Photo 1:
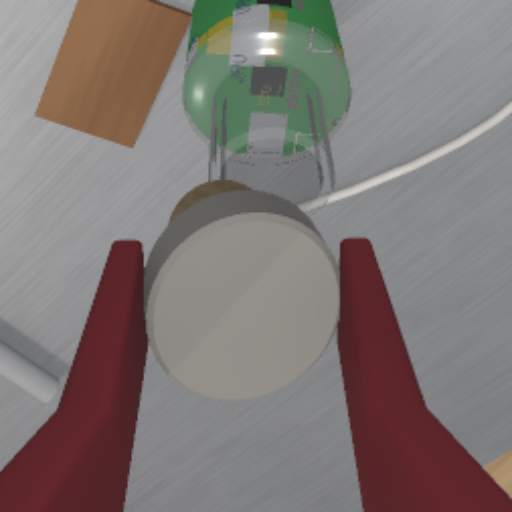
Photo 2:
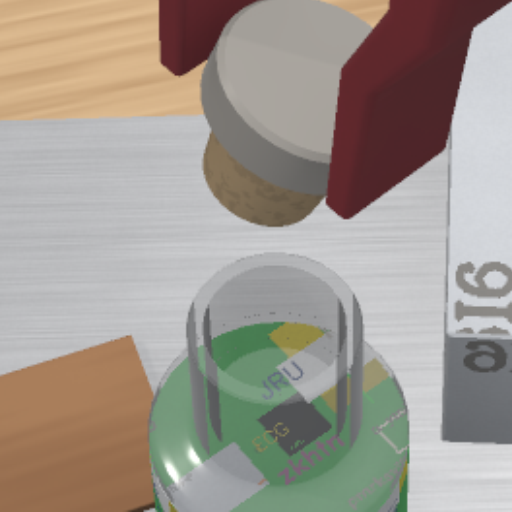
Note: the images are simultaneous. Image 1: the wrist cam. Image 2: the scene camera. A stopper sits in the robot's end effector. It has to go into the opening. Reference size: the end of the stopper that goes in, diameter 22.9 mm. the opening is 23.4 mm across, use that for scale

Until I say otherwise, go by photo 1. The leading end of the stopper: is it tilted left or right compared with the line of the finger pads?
left
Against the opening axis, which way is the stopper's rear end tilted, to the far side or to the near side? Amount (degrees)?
17 degrees to the near side
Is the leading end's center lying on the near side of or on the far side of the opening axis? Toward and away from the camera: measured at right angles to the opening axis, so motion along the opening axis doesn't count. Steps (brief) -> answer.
Photo 1: leading end at [218, 228], opening at [271, 180]
Photo 2: leading end at [261, 175], opening at [274, 325]
Let g be the gap along the axis, d the offset away from photo 1's camera, and s the offset to the right in photo 1
s ≈ -11.2 mm
In photo 1 it looks 8.3 mm out along the axis: 0.66 g + 0.75 d + 0.04 s = 8.3
In photo 2 it looks 23.7 mm out along the axis: 0.53 g - 0.56 d - 0.64 s = 23.7
Solving: g = 22.5 mm, d = -8.2 mm
So: near side
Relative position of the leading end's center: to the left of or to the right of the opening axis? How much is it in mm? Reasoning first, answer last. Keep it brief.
Leading end at [218, 228], opening at [271, 180]
Gap along the axis ≈ 22.6 mm
Pushed straight in, it lands at [221, 151]
Its miss has a component of 50.0 px left
Scale that way ≈ 4.48 px/mm
Offset = 50.0 / 4.48 = 11.2 mm
So: 11.2 mm left
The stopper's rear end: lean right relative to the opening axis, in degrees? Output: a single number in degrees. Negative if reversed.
+12
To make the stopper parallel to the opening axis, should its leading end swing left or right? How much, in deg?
12 degrees right
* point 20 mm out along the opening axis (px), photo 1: [275, 249]
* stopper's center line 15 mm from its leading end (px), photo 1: [233, 271]
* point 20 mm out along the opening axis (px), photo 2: [272, 257]
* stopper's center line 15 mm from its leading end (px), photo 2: [292, 119]
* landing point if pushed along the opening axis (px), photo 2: [265, 254]
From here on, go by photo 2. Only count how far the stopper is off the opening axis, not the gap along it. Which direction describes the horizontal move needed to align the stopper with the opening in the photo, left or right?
Right
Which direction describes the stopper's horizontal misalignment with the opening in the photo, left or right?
Left
